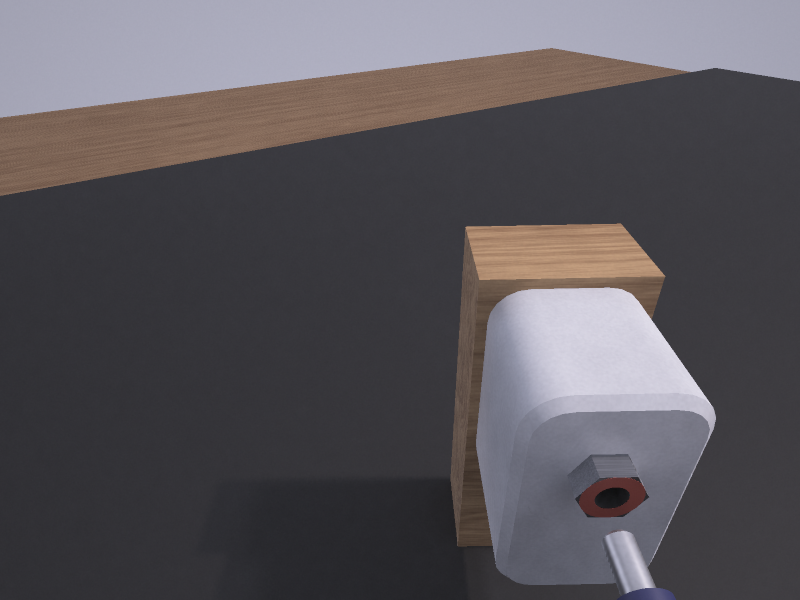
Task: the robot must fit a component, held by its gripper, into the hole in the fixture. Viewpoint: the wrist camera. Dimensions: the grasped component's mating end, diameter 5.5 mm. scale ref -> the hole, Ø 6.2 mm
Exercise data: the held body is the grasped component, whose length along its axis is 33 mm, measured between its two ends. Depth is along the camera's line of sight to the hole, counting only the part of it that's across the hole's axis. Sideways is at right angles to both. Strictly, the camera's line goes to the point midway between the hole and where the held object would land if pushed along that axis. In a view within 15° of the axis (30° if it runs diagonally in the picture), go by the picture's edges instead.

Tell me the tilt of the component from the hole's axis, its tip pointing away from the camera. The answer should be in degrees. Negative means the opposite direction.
-1
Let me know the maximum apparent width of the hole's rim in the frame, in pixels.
36
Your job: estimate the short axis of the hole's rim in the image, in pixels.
20
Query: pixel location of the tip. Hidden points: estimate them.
(616, 535)
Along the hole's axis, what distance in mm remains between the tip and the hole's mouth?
6.2 mm
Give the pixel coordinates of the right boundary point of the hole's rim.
(629, 493)
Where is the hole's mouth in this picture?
(612, 498)
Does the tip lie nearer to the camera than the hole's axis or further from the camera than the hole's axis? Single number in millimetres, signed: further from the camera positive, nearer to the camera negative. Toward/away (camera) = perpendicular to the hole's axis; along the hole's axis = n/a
+1.0
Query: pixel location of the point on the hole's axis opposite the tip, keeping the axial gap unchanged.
(625, 530)
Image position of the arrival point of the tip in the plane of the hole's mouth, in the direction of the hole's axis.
(603, 503)
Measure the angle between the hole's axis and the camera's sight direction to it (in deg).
58
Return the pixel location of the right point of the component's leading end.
(627, 532)
